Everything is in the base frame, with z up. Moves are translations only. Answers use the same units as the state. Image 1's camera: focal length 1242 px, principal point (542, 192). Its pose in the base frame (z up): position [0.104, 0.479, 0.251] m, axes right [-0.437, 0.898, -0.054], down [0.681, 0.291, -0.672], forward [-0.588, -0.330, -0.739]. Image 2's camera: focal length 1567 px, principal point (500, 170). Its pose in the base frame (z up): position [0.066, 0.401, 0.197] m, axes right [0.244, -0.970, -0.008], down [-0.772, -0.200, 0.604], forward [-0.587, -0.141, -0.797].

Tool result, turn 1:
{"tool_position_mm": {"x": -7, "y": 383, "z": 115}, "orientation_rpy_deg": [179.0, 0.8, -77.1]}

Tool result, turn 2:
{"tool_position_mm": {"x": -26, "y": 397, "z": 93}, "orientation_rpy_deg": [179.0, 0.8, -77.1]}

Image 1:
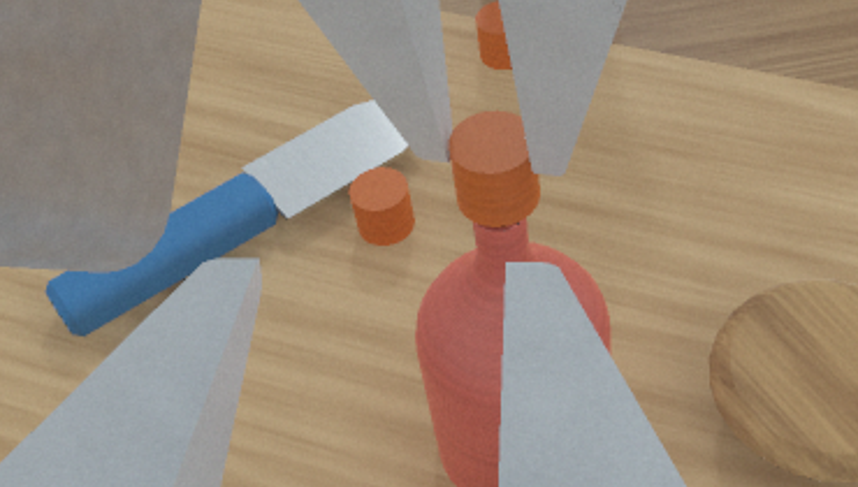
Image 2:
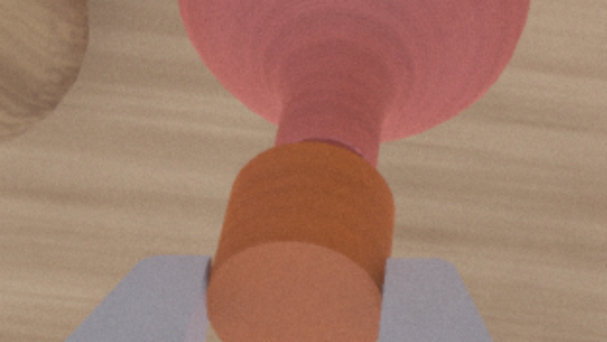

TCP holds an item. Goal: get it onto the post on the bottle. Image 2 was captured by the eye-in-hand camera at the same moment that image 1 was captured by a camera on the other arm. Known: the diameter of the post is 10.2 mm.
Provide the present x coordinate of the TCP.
-26
